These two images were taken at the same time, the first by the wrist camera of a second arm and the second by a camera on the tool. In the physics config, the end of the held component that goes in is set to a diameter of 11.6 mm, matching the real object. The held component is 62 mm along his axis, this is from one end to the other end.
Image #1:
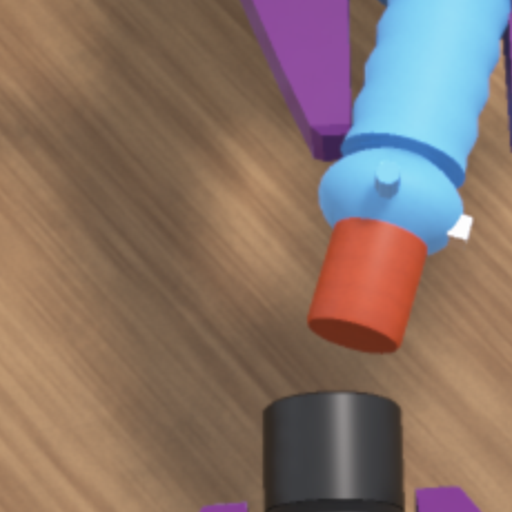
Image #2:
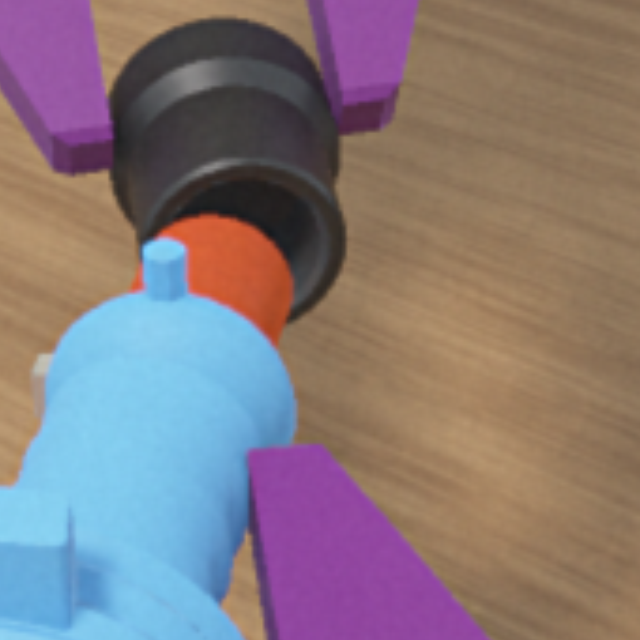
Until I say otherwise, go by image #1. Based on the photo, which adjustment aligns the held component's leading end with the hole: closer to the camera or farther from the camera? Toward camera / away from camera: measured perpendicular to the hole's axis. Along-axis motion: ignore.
Farther

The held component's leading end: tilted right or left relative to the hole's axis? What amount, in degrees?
17° left

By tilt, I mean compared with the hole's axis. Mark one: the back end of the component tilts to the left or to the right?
right

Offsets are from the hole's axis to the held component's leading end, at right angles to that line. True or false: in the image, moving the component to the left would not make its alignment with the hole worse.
True

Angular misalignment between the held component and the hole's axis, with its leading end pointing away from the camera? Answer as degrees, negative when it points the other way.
1
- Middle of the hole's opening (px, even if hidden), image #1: [331, 409]
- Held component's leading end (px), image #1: [352, 336]
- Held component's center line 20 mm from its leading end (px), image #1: [397, 183]
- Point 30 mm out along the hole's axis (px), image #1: [326, 175]
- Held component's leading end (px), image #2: [217, 280]
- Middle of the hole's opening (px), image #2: [243, 251]
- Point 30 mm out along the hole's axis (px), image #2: [289, 477]
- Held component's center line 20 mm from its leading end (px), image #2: [160, 430]
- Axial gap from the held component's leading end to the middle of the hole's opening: 8 mm
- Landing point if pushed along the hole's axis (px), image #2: [207, 225]
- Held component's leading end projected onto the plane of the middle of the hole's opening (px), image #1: [354, 402]

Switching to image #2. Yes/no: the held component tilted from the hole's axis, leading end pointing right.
Yes
